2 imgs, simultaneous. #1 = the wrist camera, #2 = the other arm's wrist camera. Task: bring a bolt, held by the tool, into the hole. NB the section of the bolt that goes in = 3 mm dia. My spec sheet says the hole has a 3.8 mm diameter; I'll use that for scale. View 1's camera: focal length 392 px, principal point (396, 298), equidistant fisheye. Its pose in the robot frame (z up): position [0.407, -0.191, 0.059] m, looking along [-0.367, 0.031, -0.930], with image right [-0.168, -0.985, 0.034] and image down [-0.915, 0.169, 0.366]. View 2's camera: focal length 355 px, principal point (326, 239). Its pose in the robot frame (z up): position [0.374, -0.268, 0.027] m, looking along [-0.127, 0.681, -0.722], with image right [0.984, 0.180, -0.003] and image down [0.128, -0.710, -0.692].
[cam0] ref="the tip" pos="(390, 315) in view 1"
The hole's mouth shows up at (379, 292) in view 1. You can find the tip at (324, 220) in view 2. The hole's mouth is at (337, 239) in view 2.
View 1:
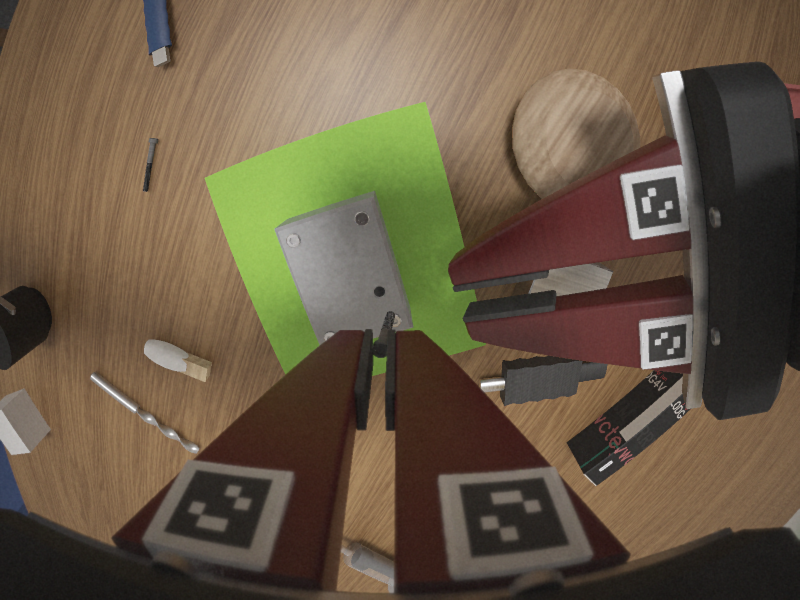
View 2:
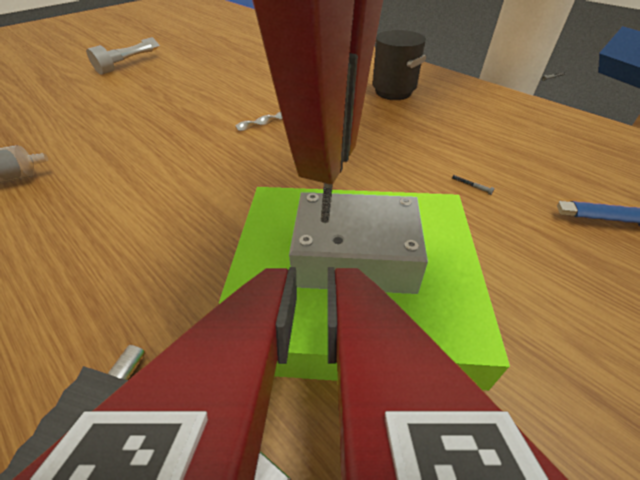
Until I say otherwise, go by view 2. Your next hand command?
Swing the bolt's rear end 5 deg left and 6 deg towards the camera, pivoting on its tip. Move the bolt 4.6 mm right and 2.2 mm away from the camera. Then guide it straight in.
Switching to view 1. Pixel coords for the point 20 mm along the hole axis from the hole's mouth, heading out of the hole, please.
(379, 316)
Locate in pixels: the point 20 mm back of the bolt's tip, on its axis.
(382, 342)
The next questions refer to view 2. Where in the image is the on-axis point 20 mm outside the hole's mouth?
(339, 195)
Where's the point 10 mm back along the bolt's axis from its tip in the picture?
(327, 195)
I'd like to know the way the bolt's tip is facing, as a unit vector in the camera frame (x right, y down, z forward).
[-0.08, 0.76, 0.64]
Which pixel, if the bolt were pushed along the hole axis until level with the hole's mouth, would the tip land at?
(325, 243)
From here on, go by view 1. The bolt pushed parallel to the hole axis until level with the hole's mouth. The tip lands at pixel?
(390, 302)
